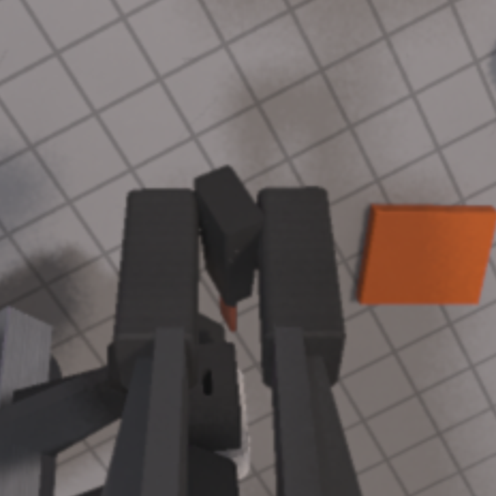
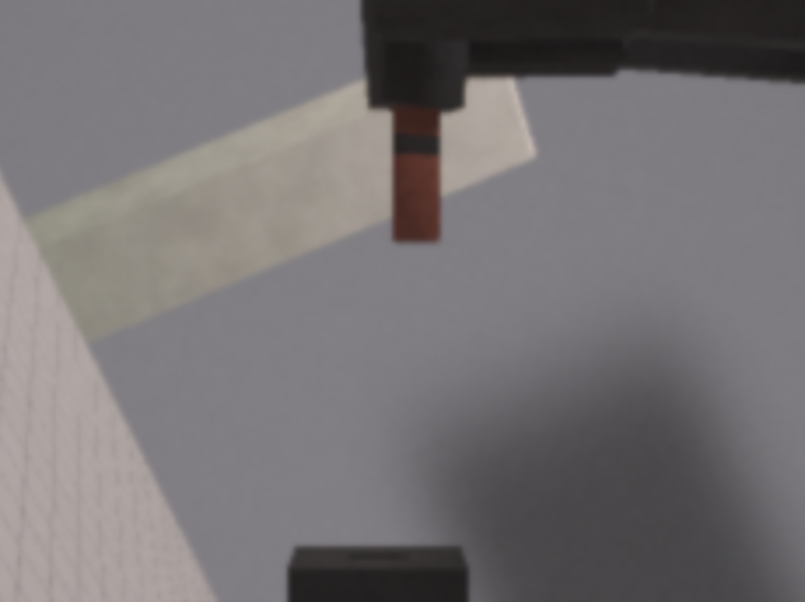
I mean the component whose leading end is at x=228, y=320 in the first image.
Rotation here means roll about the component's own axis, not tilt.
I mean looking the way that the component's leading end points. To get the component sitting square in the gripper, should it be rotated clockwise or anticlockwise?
Clockwise
